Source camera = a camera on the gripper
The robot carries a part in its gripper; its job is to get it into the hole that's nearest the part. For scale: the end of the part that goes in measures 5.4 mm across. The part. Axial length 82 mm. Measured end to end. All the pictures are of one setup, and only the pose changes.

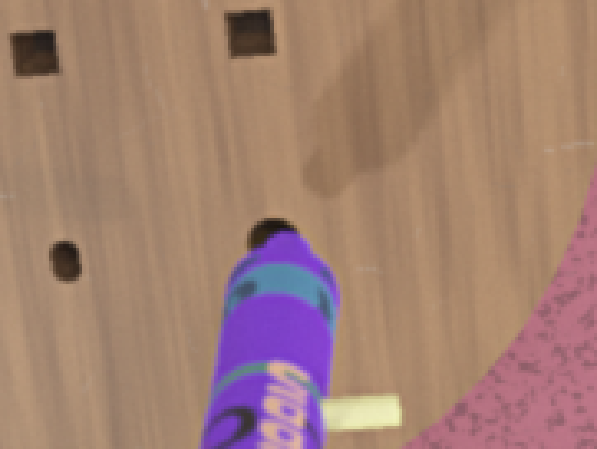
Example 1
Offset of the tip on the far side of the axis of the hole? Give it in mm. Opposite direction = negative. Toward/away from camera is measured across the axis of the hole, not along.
-2.8
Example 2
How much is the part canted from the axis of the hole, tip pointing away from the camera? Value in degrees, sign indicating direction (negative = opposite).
0
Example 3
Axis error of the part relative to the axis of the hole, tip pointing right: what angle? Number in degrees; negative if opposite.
0
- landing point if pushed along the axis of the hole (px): (291, 222)

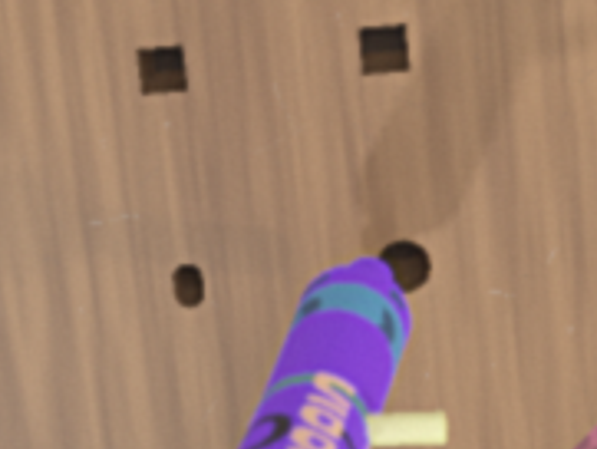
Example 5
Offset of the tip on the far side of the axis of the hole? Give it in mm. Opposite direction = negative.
-0.5
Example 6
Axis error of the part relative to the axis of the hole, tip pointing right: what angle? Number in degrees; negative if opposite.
7
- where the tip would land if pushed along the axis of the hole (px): (368, 264)

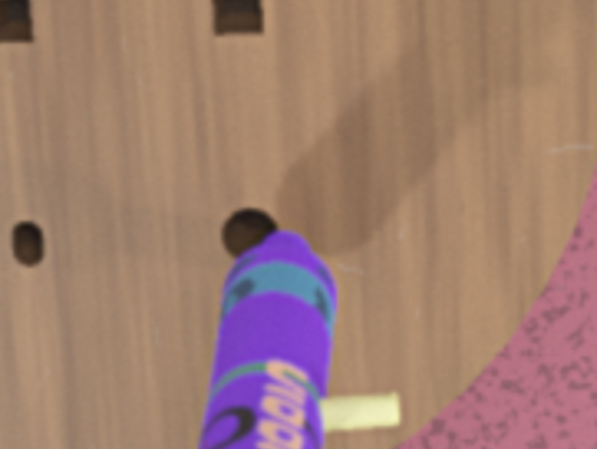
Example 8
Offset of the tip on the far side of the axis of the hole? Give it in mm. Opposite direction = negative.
1.4
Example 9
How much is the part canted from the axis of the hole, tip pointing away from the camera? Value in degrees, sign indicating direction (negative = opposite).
-2
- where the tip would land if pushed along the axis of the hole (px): (285, 253)

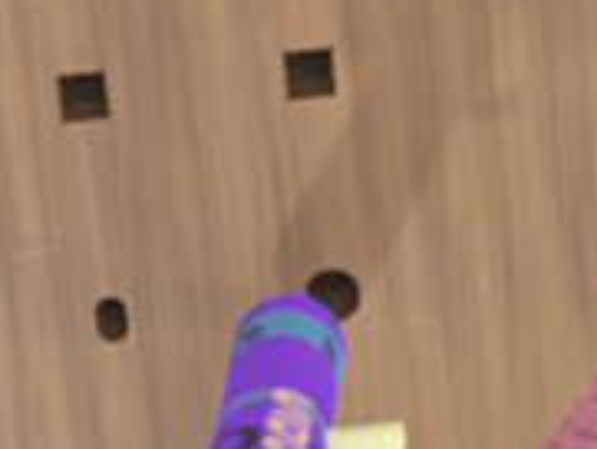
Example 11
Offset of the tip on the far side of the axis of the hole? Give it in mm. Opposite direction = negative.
1.6
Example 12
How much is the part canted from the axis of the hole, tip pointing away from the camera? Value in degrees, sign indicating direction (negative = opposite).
1
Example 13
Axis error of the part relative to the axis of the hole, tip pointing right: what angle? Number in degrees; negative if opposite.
4
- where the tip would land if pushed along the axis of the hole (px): (295, 314)

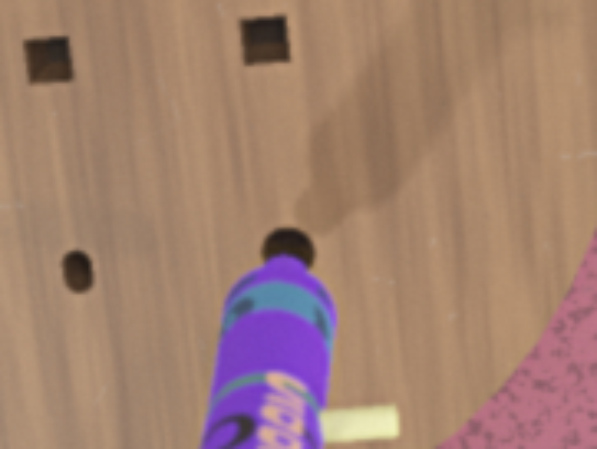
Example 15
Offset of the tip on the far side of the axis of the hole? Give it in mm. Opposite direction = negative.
0.0
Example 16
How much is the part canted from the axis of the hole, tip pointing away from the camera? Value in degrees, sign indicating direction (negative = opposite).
0
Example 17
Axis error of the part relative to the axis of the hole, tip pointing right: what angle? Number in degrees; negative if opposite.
0
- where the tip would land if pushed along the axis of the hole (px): (287, 253)

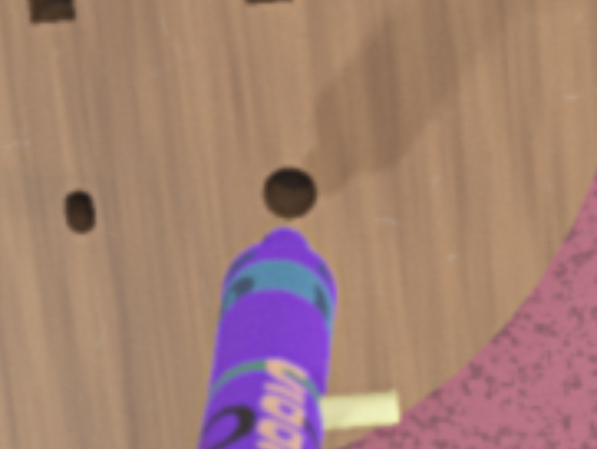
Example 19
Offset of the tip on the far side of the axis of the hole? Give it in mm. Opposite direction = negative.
3.1
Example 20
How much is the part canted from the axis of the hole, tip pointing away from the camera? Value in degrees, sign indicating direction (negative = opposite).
-2
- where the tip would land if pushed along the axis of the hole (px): (288, 219)

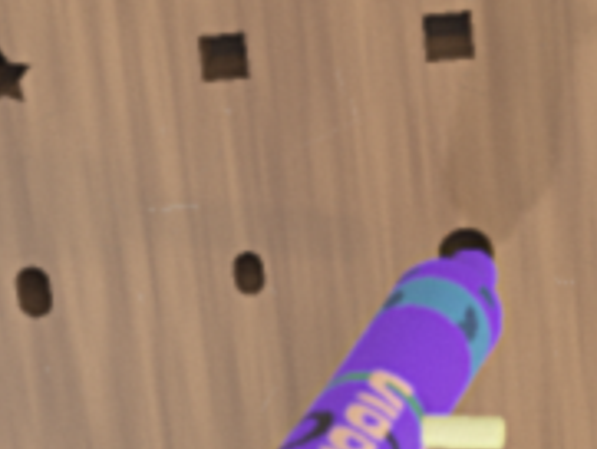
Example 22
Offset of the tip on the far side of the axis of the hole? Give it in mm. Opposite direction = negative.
-0.2
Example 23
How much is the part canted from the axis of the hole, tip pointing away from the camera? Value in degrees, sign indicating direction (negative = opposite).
3
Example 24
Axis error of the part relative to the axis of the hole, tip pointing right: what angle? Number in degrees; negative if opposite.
15
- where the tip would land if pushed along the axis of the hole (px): (468, 252)
